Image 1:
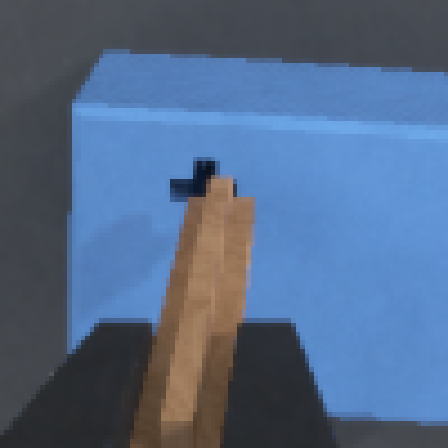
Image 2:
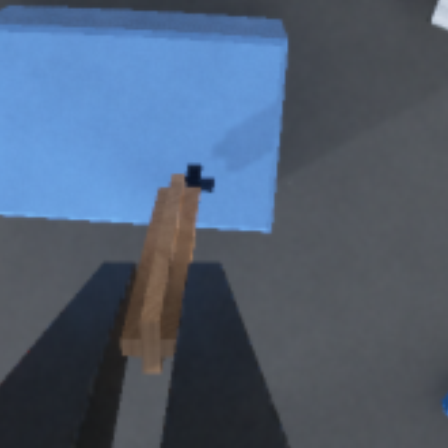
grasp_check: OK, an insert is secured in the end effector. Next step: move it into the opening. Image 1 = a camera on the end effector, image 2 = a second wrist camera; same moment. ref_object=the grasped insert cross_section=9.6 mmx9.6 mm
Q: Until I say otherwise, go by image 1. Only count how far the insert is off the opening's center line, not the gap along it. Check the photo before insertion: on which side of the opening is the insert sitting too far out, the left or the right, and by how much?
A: The right, 3 mm
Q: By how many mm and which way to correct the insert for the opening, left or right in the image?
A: 3 mm left
